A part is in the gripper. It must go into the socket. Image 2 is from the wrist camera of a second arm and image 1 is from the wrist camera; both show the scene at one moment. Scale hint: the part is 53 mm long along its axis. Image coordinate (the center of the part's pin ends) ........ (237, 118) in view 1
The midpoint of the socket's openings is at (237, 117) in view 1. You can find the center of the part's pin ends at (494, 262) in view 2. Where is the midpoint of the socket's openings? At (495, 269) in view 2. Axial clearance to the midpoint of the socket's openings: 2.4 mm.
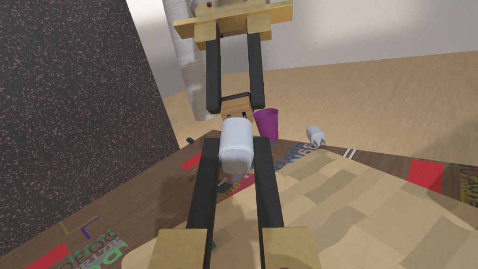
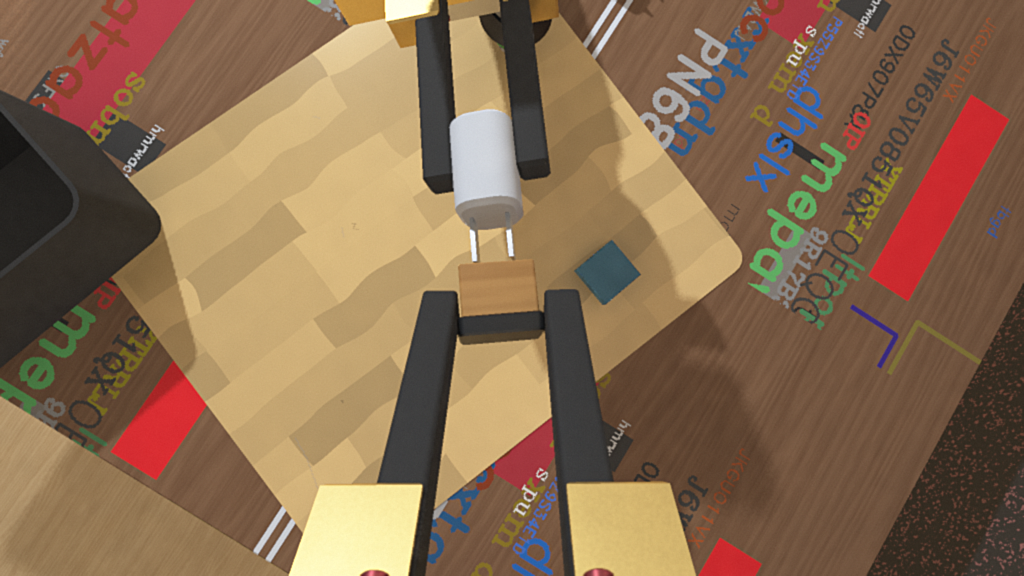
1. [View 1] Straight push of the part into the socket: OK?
Not yet. Turn the part 12 degrees anticlockwise, as seen from its back end. Then slide it straight in.
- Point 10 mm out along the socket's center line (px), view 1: (237, 124)
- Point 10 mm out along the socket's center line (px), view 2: (493, 241)
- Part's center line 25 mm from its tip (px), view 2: (488, 196)
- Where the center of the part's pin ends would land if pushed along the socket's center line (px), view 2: (495, 268)
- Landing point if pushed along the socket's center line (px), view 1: (237, 117)
